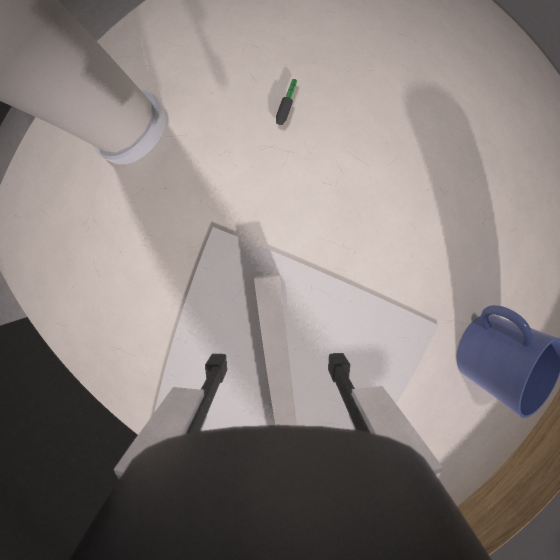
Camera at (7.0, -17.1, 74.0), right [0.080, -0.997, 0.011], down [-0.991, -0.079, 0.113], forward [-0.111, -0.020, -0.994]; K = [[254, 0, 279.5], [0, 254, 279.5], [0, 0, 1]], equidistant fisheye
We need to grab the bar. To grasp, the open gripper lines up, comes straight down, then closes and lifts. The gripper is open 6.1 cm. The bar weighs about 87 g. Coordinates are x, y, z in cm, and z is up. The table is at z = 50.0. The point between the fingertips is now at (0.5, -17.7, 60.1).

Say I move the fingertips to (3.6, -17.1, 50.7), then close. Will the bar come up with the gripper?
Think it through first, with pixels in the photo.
Open fingertips: (241, 288) and (307, 287)
Their height above the table: 0.7 cm
Way in: clear.
The fingers overlap it by 1.2 cm from their tips.
Width at the pads: 2.3 cm
Once gripped, the pads press on it about 5° from head-on.
Weight: about 87 g
Center of mass: (280, 383), 9.8 cm horizontally from the middle of where it's gripped
The pads can hold that.
Answer: Yes.

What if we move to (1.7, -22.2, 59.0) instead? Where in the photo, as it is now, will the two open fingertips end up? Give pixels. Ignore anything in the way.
(301, 342) and (391, 338)

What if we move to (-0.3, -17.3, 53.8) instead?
(236, 339) and (308, 339)

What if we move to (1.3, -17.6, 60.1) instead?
(226, 350) and (329, 350)

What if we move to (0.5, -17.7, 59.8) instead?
(227, 360) and (327, 360)
